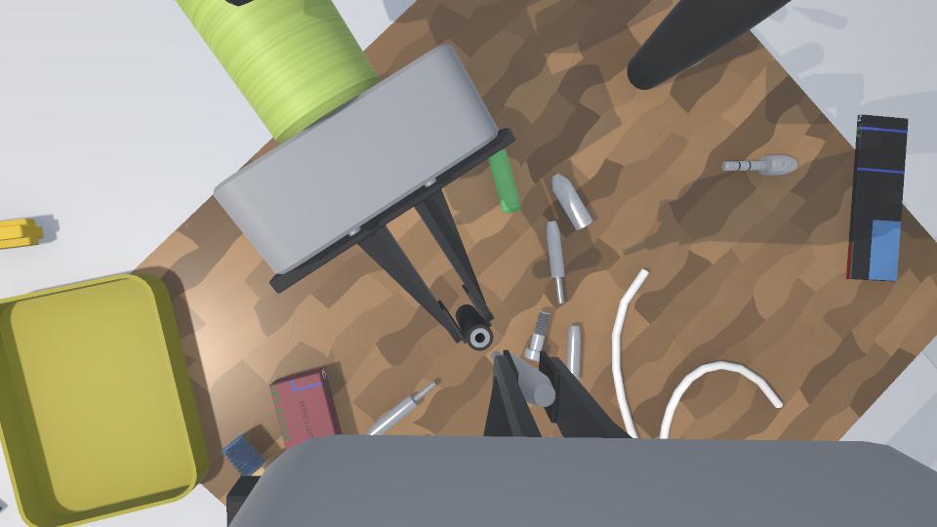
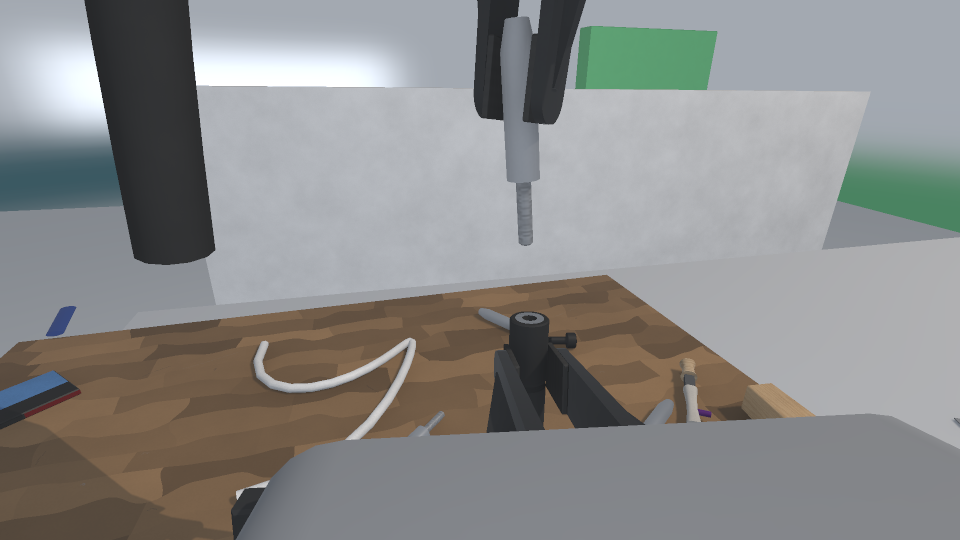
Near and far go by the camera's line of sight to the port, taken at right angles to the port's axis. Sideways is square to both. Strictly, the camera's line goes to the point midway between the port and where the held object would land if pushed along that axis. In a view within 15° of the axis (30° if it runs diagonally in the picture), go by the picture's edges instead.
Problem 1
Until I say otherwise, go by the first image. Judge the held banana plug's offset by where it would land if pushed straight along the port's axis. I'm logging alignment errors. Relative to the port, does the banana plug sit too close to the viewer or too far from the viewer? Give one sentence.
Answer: It sits too far from the viewer.
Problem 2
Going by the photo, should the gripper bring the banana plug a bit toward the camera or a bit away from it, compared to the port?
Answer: A bit toward the camera, 2 mm.
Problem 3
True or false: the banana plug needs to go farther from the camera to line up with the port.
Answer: False
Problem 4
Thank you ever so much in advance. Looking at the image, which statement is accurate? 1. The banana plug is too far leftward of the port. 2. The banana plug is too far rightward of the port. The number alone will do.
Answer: 2
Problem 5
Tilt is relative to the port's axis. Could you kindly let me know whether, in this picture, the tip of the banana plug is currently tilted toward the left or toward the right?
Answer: The tip is tilted toward the left.
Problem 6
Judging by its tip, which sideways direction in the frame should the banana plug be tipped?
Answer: Right
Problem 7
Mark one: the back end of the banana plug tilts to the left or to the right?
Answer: right
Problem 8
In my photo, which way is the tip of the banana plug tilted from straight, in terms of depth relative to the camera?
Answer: Away from the camera
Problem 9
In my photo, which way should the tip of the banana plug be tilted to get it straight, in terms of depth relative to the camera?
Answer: Toward the camera
